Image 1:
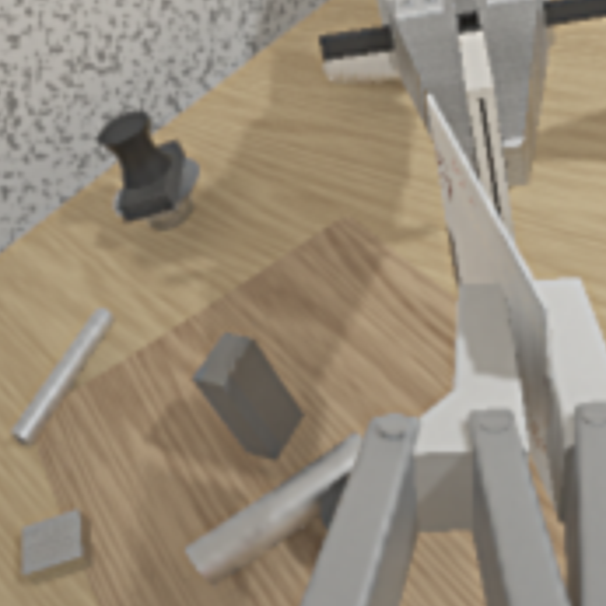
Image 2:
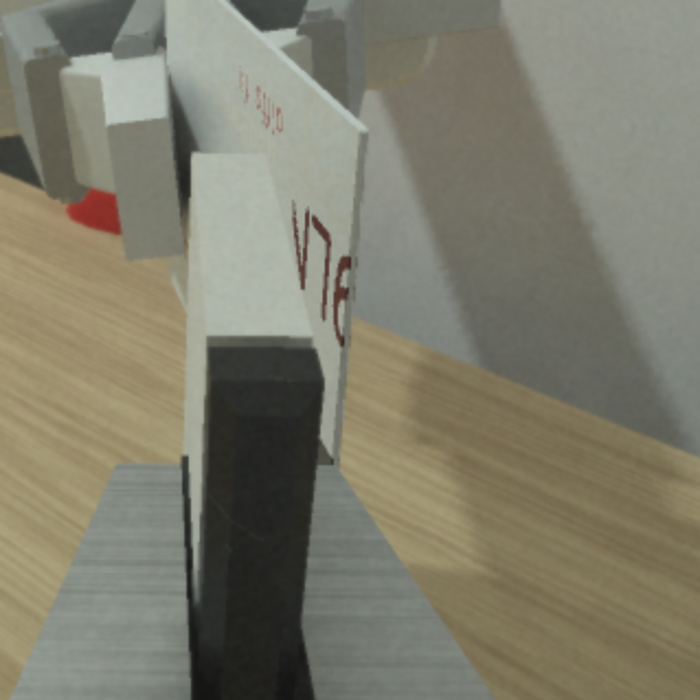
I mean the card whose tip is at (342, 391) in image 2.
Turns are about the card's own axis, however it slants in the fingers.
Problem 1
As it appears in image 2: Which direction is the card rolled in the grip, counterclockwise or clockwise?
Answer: Clockwise

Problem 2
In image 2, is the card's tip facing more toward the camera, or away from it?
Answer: Toward

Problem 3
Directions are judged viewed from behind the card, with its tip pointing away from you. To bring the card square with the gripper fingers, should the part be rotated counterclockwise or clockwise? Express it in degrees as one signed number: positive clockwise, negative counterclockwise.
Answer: 6

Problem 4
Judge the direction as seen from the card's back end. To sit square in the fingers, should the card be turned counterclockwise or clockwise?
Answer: Clockwise

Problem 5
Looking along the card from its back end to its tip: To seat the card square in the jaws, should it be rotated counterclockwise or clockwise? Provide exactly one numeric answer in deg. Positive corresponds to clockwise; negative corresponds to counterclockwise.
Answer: 6
